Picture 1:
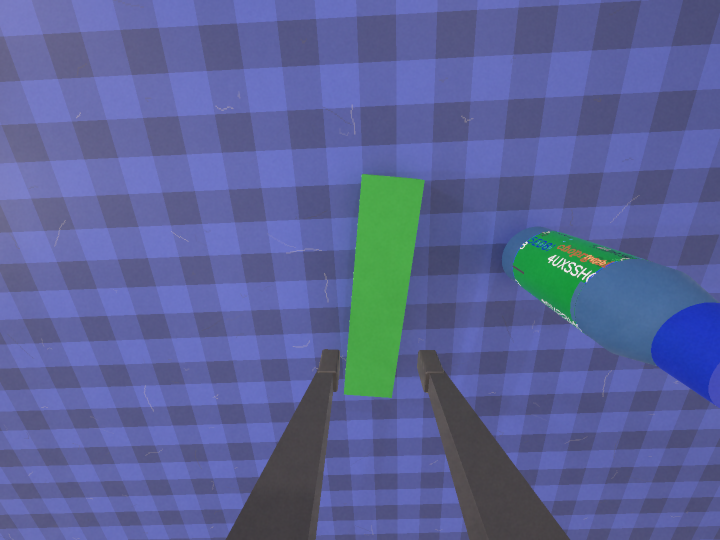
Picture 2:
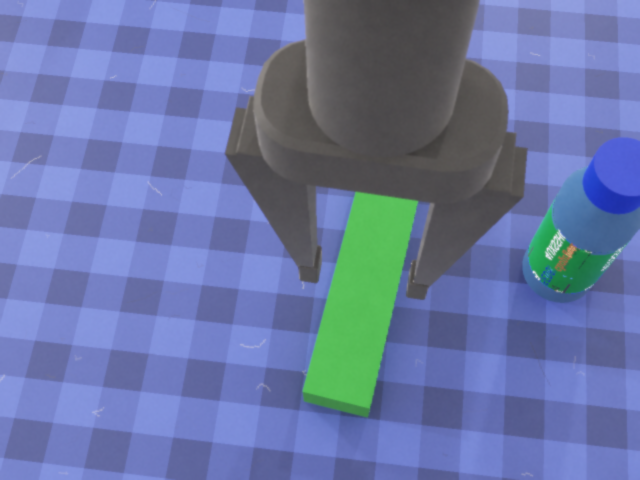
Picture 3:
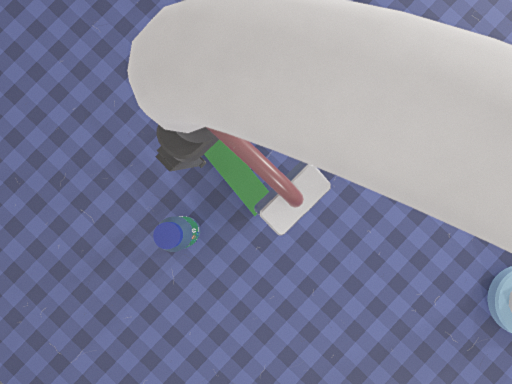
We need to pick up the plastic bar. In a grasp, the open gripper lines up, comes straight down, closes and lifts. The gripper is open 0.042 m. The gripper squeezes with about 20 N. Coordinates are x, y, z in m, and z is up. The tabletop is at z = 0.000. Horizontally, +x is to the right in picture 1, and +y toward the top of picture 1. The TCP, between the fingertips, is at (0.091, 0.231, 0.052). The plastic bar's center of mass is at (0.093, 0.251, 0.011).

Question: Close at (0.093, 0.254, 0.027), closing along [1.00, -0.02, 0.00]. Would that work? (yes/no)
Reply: no
